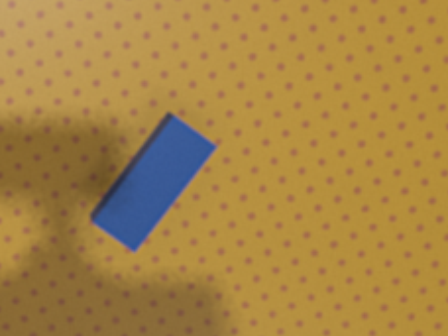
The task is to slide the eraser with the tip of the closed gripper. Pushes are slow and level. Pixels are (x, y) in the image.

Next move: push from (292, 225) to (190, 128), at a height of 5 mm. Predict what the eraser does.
It slides, and turns counterclockwise by about 35° (seen from above).
